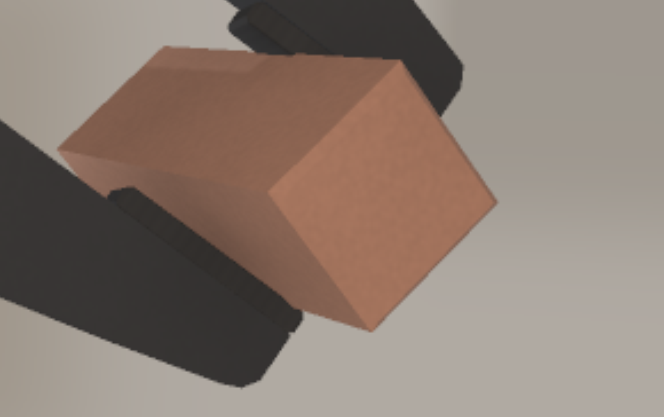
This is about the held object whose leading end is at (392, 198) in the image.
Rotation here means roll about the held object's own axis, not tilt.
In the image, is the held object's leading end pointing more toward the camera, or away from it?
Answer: Toward
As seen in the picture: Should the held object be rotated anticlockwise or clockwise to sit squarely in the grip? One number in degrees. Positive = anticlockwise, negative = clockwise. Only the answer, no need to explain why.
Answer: 11.4
